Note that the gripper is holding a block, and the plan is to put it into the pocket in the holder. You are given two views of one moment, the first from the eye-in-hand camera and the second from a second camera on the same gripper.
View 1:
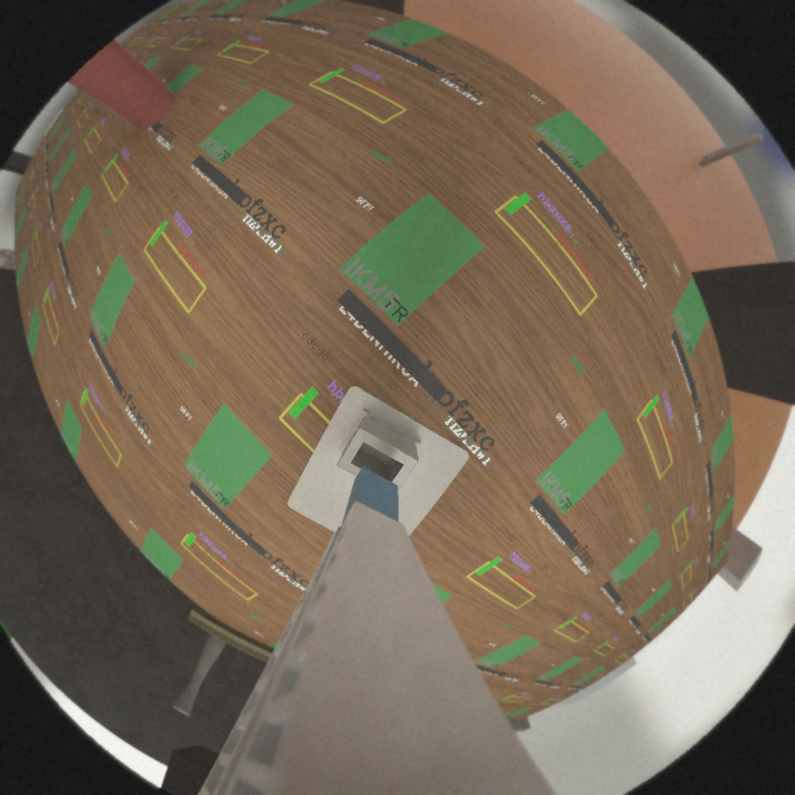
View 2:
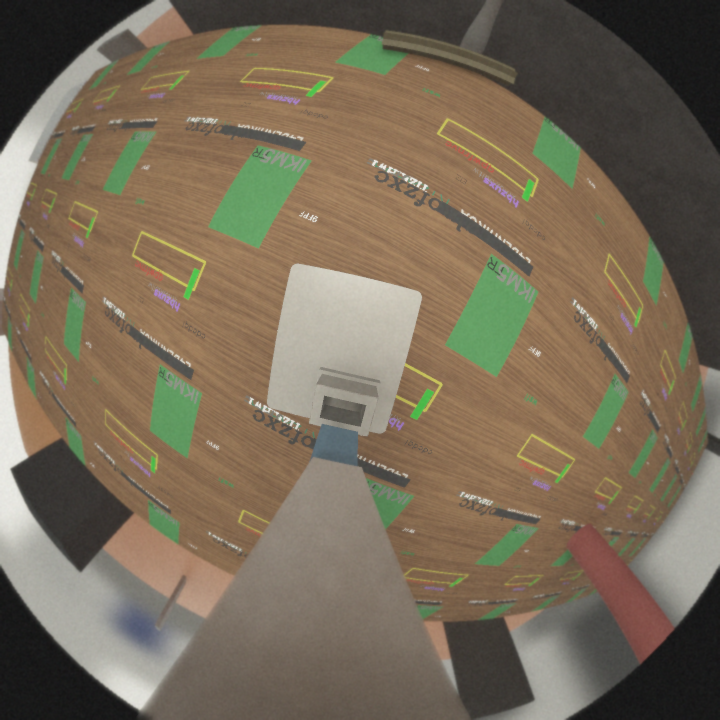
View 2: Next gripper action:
It's lined up and straight, so push it straight in.
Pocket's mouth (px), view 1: (377, 464)
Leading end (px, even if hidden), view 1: (376, 481)
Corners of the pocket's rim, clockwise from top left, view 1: (363, 441), (404, 464), (390, 484), (350, 463)
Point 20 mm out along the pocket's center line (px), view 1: (373, 485)
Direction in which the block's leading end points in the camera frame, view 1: [-0.01, -0.19, 0.98]
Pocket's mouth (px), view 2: (342, 411)
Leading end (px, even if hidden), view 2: (338, 433)
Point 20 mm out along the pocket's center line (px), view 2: (339, 430)
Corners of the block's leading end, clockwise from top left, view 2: (323, 425), (355, 432), (353, 441), (321, 434)
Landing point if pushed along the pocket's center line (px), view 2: (341, 414)
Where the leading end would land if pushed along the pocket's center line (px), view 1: (379, 461)
